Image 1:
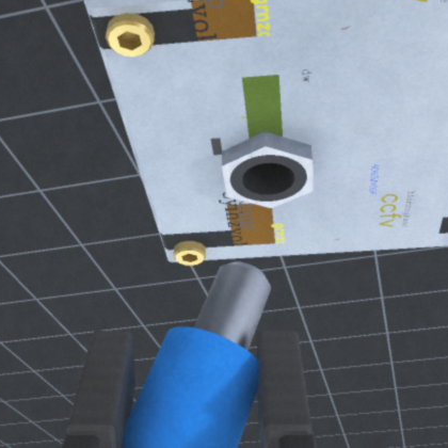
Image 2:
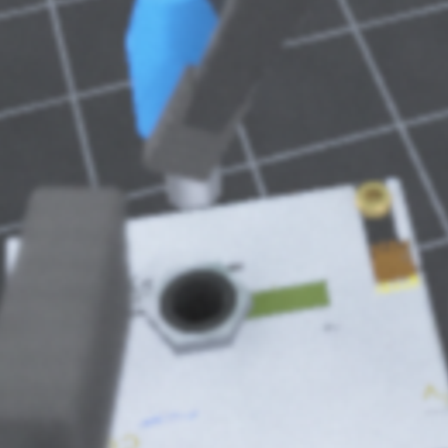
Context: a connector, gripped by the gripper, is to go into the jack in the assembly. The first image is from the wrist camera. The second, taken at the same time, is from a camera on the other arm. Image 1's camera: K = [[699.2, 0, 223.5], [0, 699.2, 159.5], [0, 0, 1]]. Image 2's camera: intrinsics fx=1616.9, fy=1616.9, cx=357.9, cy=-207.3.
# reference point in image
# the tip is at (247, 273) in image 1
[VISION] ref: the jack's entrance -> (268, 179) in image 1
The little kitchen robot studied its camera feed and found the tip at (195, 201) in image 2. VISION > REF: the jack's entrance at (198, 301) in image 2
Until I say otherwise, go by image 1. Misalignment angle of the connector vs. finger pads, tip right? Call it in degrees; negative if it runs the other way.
21
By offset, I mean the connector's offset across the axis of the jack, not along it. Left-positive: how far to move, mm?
-4 mm
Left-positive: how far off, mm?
4 mm
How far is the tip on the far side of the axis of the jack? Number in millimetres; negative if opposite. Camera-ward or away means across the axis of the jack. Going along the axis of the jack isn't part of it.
-2
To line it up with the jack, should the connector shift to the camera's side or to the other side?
the other side
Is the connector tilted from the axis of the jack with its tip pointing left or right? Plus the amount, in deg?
21° right
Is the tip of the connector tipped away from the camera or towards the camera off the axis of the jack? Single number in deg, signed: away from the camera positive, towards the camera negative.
-1
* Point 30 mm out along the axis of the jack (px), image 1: (277, 340)
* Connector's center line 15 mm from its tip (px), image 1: (212, 360)
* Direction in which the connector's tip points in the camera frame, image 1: [0.36, -0.75, 0.56]
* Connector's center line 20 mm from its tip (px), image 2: (181, 87)
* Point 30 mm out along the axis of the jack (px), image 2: (179, 176)
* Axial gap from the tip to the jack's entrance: 19 mm
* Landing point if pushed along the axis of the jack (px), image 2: (207, 279)
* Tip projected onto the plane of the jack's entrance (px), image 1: (244, 174)
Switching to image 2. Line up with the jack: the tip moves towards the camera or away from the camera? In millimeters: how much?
4 mm towards
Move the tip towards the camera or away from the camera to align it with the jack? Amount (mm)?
4 mm towards
